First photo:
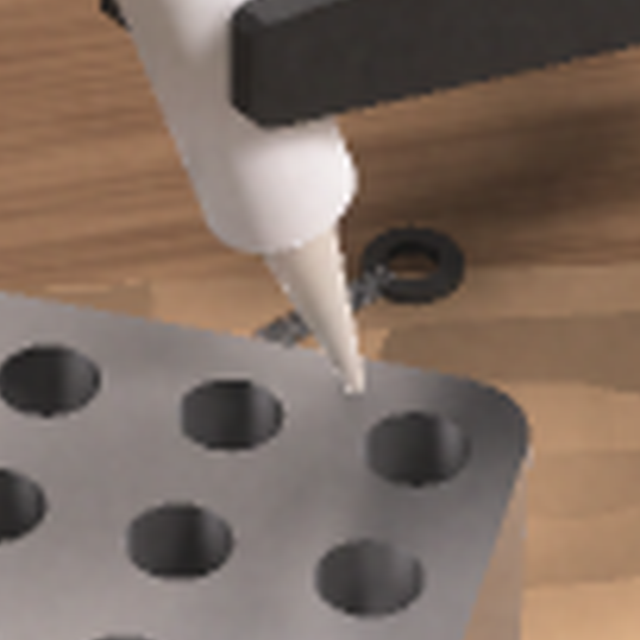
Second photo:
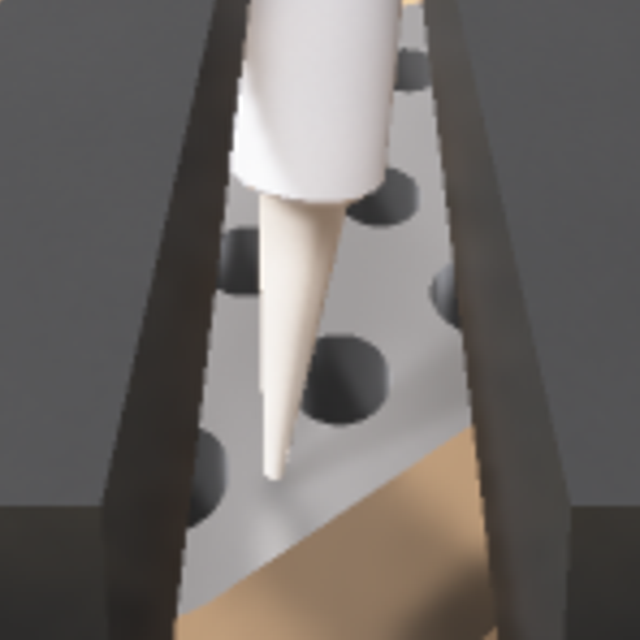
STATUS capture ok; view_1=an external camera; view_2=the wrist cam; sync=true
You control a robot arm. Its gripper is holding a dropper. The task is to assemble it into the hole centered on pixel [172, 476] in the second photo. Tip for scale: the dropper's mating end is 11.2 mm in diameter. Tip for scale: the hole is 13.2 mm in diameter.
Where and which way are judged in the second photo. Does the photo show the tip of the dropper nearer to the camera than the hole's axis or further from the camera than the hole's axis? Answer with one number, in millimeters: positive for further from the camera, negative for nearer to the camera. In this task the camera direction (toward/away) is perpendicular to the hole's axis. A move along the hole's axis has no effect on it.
-2.4

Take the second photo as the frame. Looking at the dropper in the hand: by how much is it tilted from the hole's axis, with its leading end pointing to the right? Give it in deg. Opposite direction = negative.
-8.1

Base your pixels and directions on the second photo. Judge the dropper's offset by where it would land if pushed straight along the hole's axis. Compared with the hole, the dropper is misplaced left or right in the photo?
Right

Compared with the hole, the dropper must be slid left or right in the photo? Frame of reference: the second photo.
Left

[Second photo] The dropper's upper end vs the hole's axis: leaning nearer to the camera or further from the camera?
further

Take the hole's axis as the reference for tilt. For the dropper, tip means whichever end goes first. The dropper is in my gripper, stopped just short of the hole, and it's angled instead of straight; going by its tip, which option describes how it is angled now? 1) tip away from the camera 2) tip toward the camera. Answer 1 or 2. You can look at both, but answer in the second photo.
2
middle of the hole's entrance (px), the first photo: [415, 449]
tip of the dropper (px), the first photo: [356, 386]
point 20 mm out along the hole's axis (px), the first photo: [419, 322]
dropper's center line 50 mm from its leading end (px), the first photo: [243, 102]
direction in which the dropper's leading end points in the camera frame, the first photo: [0.29, 0.71, 0.64]
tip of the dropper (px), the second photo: [274, 472]
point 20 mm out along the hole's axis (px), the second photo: [166, 329]
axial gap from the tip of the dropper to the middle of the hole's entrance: 1.7 mm
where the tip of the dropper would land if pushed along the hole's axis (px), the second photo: [274, 484]
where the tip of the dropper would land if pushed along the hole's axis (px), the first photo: [355, 396]

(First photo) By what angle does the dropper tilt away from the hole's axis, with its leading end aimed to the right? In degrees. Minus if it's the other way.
15.9

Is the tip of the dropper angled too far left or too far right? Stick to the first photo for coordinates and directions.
Too far right
